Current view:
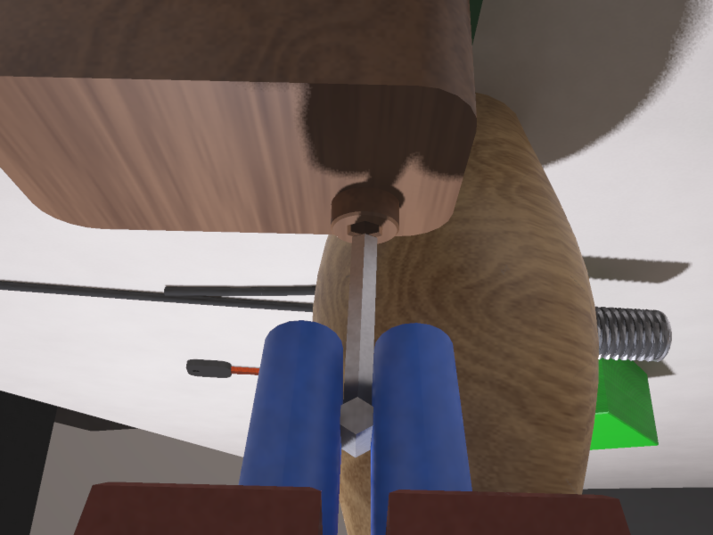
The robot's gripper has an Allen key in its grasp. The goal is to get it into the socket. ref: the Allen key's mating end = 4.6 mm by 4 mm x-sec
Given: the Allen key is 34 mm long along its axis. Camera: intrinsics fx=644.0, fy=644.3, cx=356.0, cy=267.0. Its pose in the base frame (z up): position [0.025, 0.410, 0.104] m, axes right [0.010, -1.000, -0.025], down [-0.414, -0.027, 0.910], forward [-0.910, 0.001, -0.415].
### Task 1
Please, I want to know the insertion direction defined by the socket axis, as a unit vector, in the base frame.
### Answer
[0.00, 0.00, -1.00]
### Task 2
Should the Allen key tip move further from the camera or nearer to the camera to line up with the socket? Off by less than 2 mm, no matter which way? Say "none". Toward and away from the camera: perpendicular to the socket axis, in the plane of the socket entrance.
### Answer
none
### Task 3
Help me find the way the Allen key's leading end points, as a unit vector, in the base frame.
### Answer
[-0.06, -0.02, -1.00]
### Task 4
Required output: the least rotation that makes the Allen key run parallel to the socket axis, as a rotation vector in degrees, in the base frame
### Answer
[1, -4, 0]
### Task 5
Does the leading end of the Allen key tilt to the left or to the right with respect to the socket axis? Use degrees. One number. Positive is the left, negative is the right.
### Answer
-1
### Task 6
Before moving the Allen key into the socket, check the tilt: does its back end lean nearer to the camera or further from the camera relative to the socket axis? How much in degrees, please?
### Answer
Nearer, 4°
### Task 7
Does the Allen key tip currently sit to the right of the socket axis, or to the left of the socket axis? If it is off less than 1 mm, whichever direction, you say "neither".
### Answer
neither
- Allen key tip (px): [364, 239]
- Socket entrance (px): [364, 230]
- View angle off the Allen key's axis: 59°
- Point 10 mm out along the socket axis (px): [363, 287]
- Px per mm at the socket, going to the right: 6.1
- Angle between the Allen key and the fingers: 23°
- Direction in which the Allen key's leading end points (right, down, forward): [0.04, -0.88, 0.47]
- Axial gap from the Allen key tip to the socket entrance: 2.0 mm
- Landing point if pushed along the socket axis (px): [364, 228]
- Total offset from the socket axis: 0.6 mm
